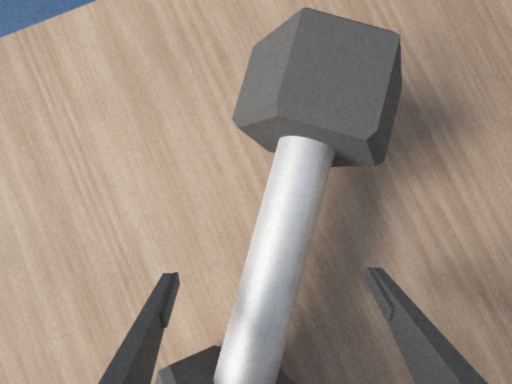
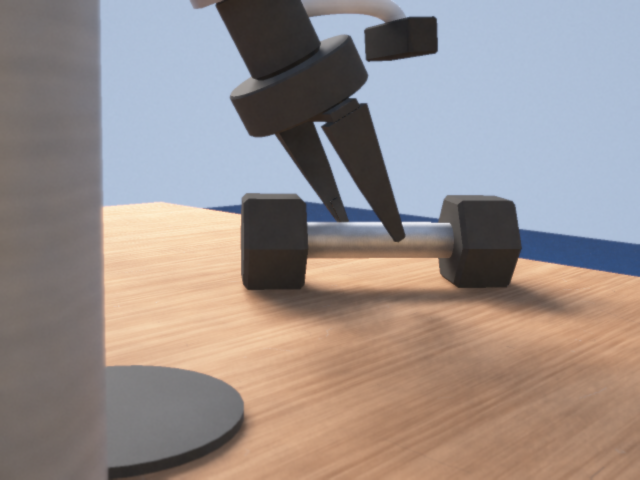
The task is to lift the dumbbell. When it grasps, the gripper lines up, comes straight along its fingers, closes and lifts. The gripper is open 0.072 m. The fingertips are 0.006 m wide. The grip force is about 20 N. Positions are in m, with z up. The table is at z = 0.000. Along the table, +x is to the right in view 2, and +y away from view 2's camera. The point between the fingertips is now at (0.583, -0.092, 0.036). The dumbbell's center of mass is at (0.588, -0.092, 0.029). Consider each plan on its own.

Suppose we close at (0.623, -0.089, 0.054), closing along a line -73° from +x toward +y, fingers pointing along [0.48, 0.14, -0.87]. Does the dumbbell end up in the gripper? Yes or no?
No

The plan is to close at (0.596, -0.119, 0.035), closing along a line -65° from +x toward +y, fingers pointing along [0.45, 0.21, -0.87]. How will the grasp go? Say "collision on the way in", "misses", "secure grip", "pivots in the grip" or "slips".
collision on the way in

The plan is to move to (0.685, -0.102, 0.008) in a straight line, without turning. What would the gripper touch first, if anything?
The dumbbell
